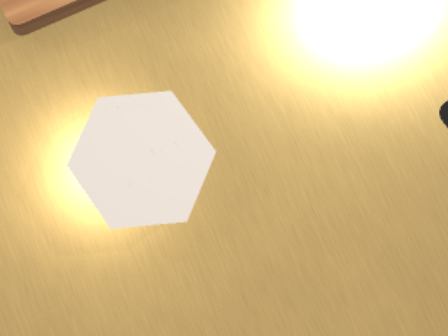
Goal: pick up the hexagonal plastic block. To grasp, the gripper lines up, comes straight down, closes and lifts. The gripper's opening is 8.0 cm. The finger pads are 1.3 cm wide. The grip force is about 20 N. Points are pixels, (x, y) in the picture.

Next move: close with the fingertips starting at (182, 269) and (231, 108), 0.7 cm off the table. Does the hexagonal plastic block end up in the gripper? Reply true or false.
false
